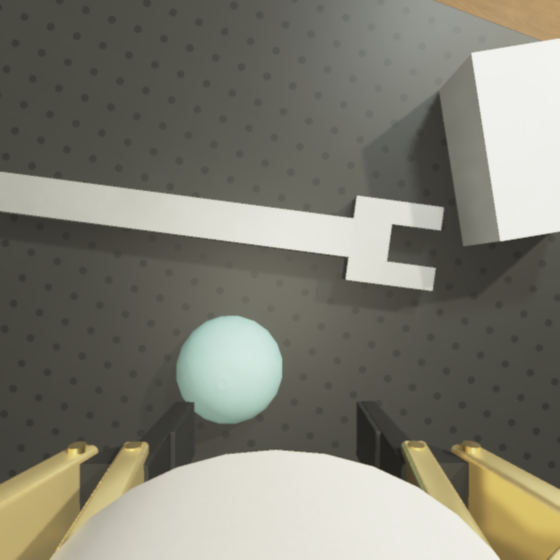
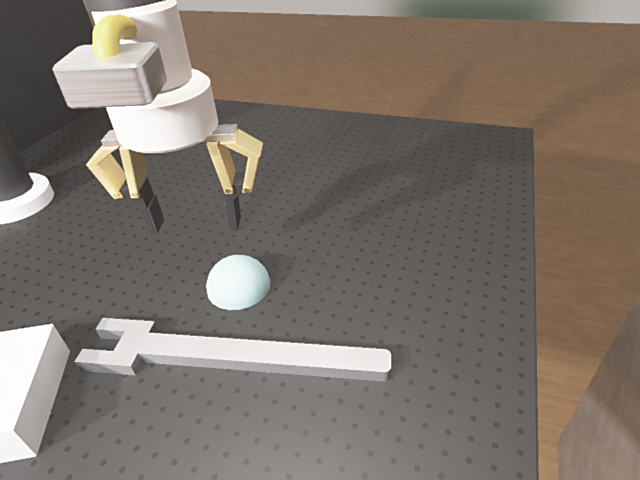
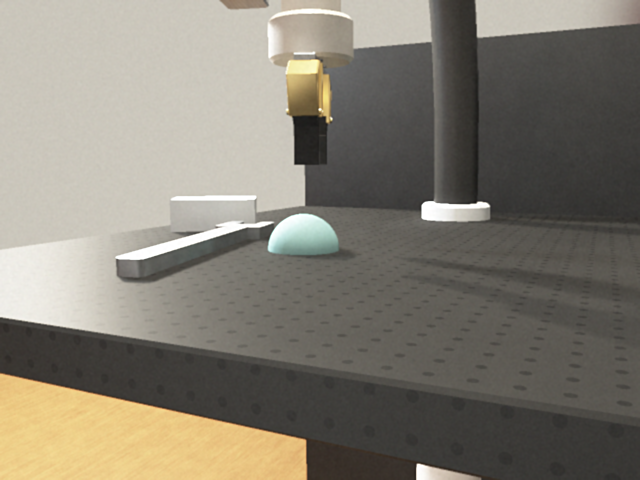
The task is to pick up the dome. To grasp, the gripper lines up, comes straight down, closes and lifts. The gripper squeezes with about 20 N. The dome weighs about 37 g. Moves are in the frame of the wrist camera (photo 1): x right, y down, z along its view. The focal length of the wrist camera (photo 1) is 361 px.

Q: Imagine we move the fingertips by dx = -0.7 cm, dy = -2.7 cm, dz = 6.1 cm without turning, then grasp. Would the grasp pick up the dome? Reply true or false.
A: false

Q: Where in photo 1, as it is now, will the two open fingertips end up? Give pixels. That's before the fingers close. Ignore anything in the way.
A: (208, 335) and (321, 335)
